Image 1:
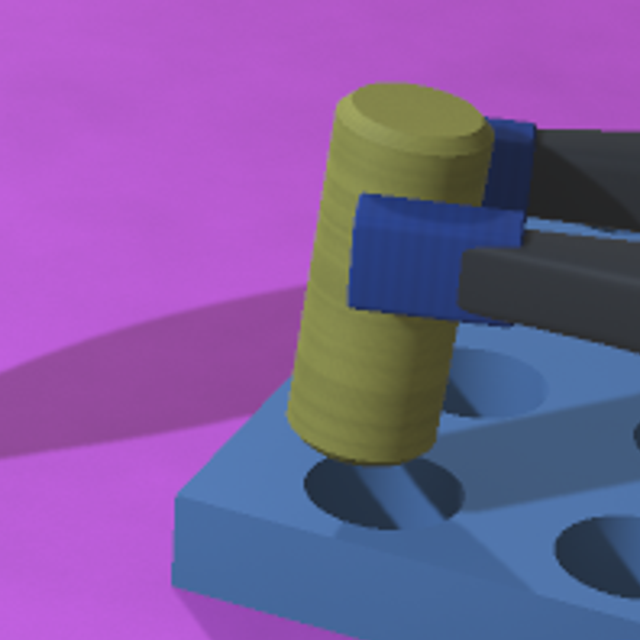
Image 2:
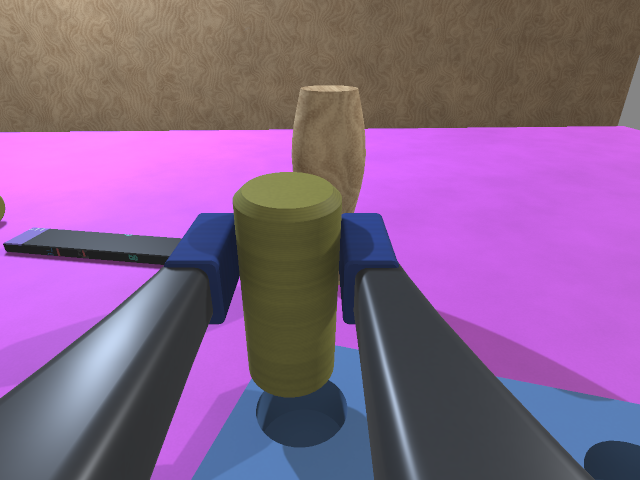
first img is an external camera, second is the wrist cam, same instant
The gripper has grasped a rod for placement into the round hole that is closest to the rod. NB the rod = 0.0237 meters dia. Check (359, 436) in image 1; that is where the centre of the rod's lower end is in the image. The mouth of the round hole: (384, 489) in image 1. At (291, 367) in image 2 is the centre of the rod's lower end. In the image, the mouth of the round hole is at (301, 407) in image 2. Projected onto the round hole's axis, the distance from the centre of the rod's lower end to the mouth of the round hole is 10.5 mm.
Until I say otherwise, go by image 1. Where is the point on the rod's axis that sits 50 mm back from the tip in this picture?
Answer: (413, 136)
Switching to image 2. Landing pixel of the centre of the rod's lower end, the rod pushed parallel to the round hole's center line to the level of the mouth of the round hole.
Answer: (292, 394)
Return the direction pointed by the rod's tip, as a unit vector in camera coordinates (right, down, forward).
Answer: [-0.02, 0.86, 0.51]
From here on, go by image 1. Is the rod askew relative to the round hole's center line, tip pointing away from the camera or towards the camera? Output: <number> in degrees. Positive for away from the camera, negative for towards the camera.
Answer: -0.8
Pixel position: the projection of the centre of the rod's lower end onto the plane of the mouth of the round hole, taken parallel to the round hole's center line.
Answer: (354, 494)
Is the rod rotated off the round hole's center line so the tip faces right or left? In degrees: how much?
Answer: Left, 4.4 degrees
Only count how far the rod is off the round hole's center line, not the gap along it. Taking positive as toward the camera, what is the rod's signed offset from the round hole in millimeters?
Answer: +2.6 mm
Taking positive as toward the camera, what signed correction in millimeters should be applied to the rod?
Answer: -2.6 mm
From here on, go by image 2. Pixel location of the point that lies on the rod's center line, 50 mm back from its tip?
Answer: (288, 206)
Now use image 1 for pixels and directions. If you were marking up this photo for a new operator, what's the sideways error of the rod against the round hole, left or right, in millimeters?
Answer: Left, 4.7 mm
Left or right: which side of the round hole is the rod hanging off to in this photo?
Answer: left
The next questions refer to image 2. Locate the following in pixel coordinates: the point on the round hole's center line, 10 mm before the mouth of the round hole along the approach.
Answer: (301, 380)
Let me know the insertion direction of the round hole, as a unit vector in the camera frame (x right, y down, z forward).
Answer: [0.00, 0.90, 0.44]
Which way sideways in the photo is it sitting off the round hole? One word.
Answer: left
